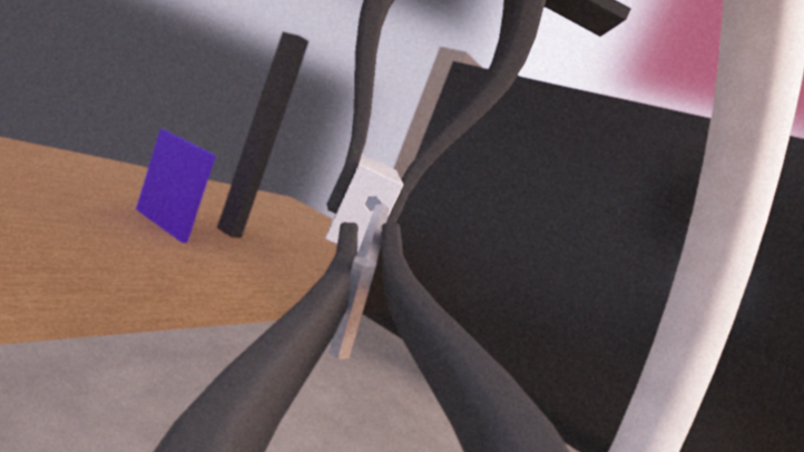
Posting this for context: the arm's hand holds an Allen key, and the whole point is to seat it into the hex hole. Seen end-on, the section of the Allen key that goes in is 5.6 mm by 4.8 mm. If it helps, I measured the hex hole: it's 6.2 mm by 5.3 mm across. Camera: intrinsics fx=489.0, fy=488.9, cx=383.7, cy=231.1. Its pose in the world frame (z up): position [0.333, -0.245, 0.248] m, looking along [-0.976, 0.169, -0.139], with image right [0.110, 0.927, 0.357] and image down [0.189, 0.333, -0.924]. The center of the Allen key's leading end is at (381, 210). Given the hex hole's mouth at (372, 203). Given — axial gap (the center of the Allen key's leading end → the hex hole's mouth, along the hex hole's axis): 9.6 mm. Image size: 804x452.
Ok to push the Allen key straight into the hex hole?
Not yet. Tilt the Allen key's tail end 5° right and 3° up in the image, pivoting on its tip. Turn it 10° clockwise, as seen from its tail end. Shift the Allen key 2.9 mm left and 0.7 mm up in the image. Then guide it straight in.
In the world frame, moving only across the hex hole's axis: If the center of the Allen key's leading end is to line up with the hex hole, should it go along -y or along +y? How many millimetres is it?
3.0 mm -y
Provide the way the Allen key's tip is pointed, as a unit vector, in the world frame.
[-0.98, 0.13, 0.15]
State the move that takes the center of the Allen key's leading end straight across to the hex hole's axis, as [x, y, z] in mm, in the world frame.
[-0.2, -3.0, -0.4]
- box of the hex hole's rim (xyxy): [364, 196, 380, 211]
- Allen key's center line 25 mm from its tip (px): (375, 231)
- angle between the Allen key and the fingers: 11°
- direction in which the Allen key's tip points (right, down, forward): [0.07, -0.28, 0.96]
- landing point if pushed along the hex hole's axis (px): (381, 205)
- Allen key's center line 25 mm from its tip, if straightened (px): (383, 226)
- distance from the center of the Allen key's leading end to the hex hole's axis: 3.0 mm
